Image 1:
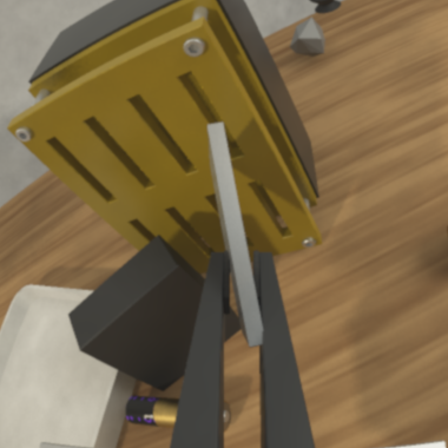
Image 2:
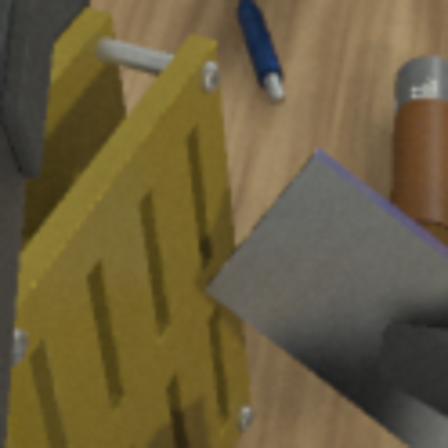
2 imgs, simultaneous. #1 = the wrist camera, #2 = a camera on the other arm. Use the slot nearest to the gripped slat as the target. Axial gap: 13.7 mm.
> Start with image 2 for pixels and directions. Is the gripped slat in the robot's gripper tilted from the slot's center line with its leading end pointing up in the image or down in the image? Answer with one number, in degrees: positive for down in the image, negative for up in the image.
-21
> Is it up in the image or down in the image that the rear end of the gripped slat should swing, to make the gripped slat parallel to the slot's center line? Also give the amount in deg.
21° up
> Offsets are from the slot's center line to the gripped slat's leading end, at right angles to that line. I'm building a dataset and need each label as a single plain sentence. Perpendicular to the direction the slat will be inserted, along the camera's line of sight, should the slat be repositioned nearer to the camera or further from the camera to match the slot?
It should be repositioned nearer to the camera.
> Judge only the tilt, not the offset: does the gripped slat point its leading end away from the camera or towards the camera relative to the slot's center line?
Towards
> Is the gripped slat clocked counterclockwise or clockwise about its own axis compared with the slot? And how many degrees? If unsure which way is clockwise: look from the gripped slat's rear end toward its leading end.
24° clockwise
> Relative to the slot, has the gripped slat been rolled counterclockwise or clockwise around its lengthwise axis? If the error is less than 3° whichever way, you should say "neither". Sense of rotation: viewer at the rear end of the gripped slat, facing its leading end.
Clockwise
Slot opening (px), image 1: [213, 119]
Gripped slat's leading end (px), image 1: [215, 146]
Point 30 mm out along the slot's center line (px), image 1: [208, 181]
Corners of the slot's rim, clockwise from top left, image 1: [177, 77], [190, 72], [243, 155], [232, 159]
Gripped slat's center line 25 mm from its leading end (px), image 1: [229, 219]
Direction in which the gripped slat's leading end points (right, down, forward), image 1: [-0.19, -0.98, 0.06]
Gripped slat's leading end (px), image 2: [260, 219]
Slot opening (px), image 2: [200, 201]
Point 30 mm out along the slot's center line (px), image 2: [328, 240]
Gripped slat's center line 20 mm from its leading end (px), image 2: [334, 276]
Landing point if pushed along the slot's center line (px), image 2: [203, 202]
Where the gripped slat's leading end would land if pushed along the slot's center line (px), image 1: [217, 120]
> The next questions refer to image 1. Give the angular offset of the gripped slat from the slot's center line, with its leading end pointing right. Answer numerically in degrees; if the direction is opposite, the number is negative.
-14
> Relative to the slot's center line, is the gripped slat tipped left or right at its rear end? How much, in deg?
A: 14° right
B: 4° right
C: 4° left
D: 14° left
A
